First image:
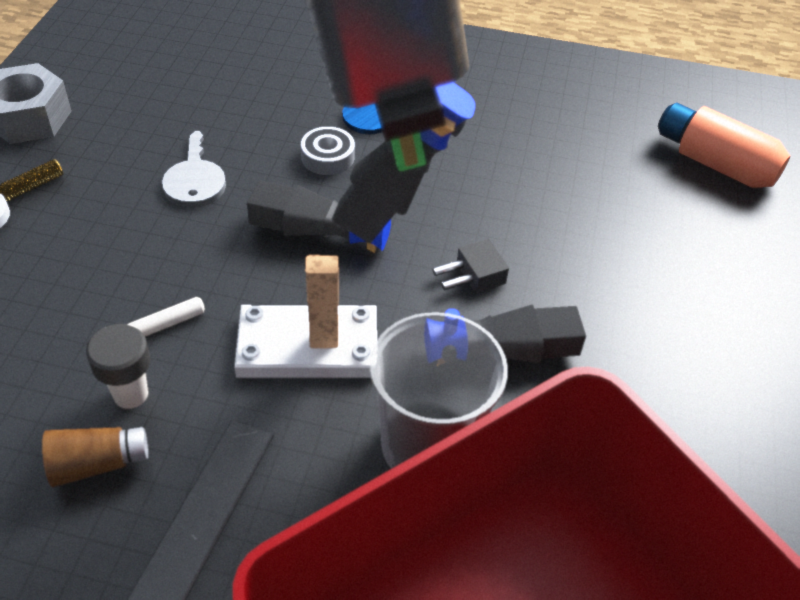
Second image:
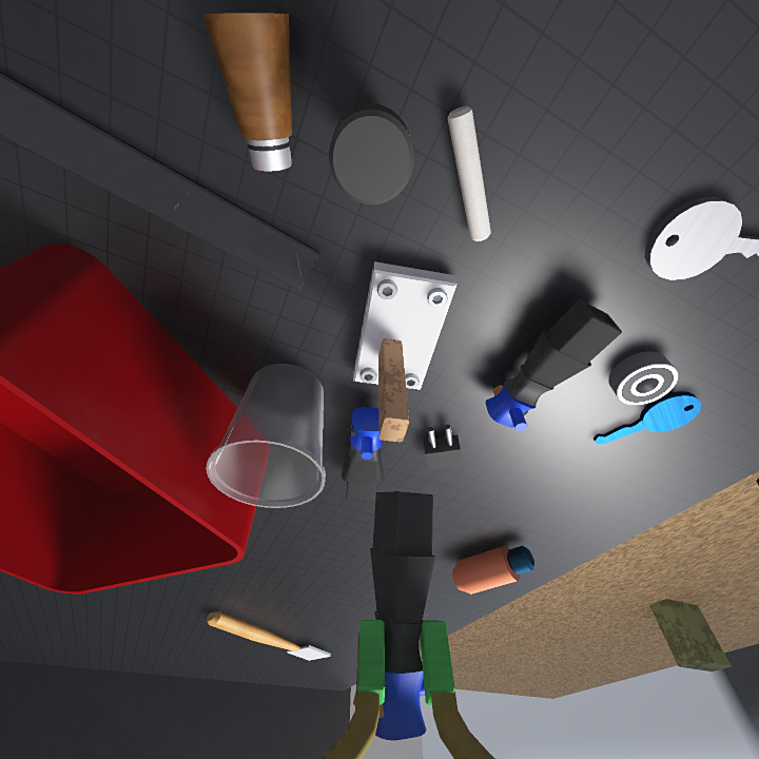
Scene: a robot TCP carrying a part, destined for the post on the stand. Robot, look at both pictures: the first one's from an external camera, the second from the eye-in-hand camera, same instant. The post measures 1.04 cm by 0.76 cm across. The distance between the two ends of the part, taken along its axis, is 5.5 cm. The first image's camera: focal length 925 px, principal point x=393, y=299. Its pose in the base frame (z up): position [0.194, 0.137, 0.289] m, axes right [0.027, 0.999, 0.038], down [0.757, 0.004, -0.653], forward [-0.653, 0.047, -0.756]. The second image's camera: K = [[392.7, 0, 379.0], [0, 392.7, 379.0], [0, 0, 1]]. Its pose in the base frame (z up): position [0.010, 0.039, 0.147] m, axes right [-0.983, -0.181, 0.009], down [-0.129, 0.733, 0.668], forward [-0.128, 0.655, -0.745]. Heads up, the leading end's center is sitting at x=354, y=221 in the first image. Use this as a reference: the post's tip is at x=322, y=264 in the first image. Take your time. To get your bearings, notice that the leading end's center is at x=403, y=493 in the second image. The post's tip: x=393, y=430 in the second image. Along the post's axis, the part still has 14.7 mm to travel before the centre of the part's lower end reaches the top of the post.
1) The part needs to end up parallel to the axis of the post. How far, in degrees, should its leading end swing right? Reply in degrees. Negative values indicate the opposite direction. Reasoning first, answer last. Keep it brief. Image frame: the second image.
Leading end at x=403, y=493
50 mm back along its center line: x=395, y=698
If it were straight, that would be at x=417, y=714
The difference has a component of 22.7 px left
At about 4.41 px/mm, that's 22.7 / 4.41 = 5.1 mm
Its tail end leans asin(5.1 / 50) = 6° that way, so its leading end points right
Answer: -6
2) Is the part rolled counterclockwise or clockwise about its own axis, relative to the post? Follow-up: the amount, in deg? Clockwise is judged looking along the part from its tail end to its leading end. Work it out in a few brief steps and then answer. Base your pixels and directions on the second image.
Across its leading end, its midline runs from x=385, y=491 to x=421, y=495
Matched to the post, that would run from x=383, y=491 to x=423, y=494
So it's rolled about 15° clockwise
Answer: clockwise, 15°
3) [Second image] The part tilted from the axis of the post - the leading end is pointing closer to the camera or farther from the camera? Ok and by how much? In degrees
closer, 29°
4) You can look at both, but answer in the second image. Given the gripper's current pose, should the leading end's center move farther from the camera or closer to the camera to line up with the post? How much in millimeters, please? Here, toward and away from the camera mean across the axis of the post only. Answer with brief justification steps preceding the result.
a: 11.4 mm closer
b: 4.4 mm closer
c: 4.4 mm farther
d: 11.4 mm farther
The second image: leading end at x=403, y=493, post at x=393, y=430
The first image: leading end at x=354, y=221, post at x=322, y=264
Let g be the gap along the axis, d the offset away from the second image's camera, and s the offset to the right in the second image
s ≈ 1.9 mm
In the second image it looks 18.6 mm out along the axis: 0.76 g + 0.65 d - 0.01 s = 18.6
In the first image it looks 10.8 mm across the axis (right is positive): 0.98 d - 0.2 s = 10.8
Solving: g = 14.7 mm, d = 11.4 mm
Answer: a
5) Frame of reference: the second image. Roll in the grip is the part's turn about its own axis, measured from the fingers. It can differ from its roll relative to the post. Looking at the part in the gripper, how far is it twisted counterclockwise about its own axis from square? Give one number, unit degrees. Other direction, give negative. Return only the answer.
-24
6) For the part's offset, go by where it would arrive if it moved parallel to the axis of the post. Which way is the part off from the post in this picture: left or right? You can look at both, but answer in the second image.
right
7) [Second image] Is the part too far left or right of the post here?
right
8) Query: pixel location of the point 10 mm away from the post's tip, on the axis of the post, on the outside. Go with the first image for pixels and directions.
x=321, y=242
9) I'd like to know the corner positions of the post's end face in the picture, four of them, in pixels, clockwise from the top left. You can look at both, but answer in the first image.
x=306, y=255, x=338, y=255, x=337, y=272, x=305, y=272
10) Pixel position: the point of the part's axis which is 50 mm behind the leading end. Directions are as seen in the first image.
x=442, y=109
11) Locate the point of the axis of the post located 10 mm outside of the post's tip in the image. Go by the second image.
x=395, y=457
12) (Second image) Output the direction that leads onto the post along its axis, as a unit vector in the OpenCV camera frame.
[-0.01, -0.67, 0.74]
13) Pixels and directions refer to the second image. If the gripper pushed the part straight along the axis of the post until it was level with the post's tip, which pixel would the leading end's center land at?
x=401, y=453
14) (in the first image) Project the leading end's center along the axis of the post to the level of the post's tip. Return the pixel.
x=354, y=254
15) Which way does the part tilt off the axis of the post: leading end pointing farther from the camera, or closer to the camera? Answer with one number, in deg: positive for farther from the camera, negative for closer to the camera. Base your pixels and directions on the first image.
-1
